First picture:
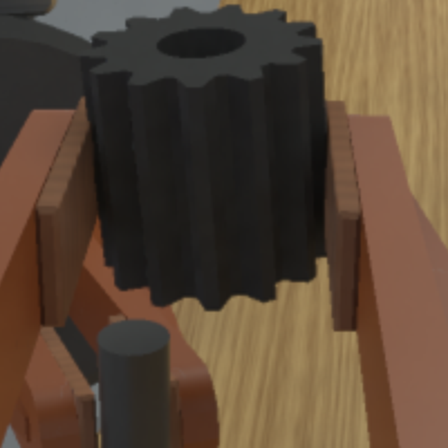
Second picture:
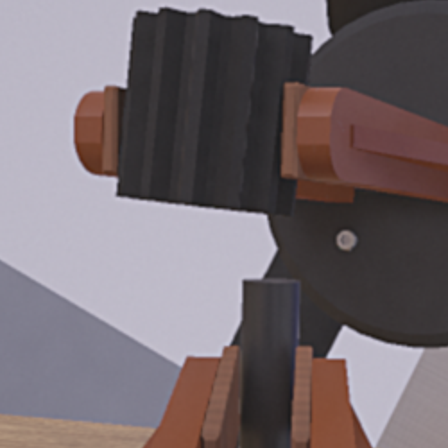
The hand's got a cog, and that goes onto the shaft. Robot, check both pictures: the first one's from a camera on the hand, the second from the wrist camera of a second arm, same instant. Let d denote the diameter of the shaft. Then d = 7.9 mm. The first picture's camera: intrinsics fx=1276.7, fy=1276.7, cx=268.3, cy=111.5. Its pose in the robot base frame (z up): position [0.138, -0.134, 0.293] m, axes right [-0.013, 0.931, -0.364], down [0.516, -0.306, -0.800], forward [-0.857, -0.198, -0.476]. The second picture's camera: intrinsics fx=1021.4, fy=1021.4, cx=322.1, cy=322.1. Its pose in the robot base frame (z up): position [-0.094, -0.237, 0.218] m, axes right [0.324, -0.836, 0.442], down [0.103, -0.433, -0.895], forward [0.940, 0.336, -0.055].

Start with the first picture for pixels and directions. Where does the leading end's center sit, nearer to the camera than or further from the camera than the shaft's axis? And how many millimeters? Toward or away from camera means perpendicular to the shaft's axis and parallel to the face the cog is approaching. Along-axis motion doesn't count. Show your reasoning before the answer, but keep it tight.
The first picture: leading end at (218, 251), shaft at (133, 336)
The second picture: leading end at (206, 207), shaft at (271, 280)
Let g be the gap along the axis, d the offset away from the first picture's camera, and s the offset to the right in the first picture
s ≈ 9.1 mm
In the first picture it looks 8.6 mm out along the axis: 0.87 g + 0.49 d - 0.02 s = 8.6
In the second picture it looks 9.7 mm out along the axis: 1.0 g - 0.07 d + 0.02 s = 9.7
Solving: g = 9.6 mm, d = 0.9 mm
Answer: further, 0.9 mm
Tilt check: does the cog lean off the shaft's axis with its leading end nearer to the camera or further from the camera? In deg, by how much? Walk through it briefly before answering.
If it were straight, the cog would be seen about 64° from end-on
It's seen about 61° from end-on
Its rear end leans 64 - 61 = 3° nearer to the camera, so its leading end points further from the camera
Answer: further, 3 degrees
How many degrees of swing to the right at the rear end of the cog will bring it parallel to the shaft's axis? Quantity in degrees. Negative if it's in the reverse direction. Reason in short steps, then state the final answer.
Leading end at (218, 251)
20 mm back along its center line: (204, 76)
If it were straight, that would be at (218, 73)
The difference has a component of 14.8 px to the left
At about 9.9 px/mm, that's 14.8 / 9.9 = 1.5 mm
Its rear end leans asin(1.5 / 20) = 4° that way, so its leading end points to the right
Answer: +4
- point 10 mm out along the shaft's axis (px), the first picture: (131, 253)
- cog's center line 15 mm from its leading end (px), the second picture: (217, 95)
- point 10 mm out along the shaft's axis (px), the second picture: (272, 205)
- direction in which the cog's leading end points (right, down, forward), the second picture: [-0.11, 0.99, 0.08]
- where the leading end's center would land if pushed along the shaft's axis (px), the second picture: (205, 277)
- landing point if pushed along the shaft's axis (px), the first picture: (218, 330)
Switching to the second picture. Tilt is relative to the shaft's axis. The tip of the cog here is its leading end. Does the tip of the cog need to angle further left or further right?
Further right
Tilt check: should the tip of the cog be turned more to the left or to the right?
right
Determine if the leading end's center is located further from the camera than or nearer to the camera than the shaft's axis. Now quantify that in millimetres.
further, 2.2 mm
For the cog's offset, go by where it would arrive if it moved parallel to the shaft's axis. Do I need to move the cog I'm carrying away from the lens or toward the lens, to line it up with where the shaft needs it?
I need to move it toward the lens.
